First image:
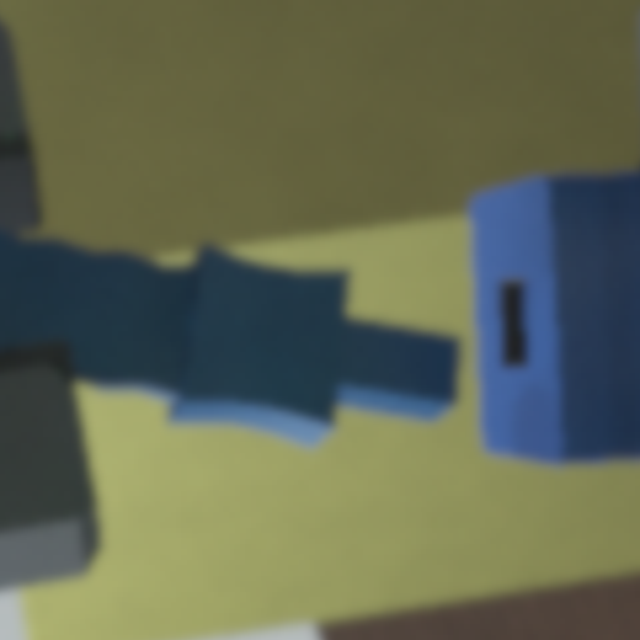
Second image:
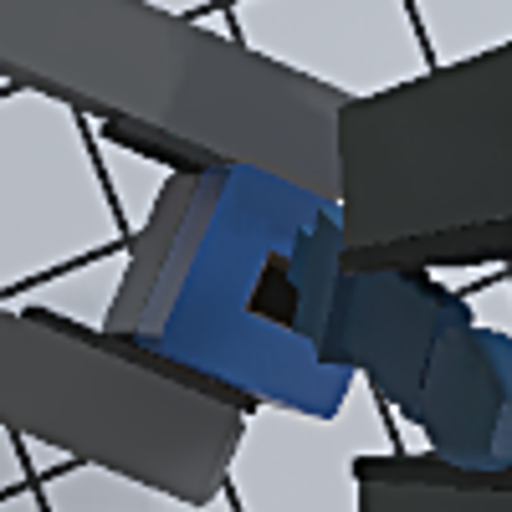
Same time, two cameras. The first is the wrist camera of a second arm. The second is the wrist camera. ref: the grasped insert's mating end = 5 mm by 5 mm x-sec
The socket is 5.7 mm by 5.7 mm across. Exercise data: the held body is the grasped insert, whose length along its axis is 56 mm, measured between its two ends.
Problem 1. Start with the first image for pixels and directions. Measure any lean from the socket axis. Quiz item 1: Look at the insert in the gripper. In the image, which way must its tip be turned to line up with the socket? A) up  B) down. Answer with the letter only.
A
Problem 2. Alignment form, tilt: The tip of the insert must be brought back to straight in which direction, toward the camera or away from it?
The tip must be brought back 2.1° toward the camera.
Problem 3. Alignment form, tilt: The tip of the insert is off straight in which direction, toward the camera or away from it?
The tip is off straight by 2.1° away from the camera.
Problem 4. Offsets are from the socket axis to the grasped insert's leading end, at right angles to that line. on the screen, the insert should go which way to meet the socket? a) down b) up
b
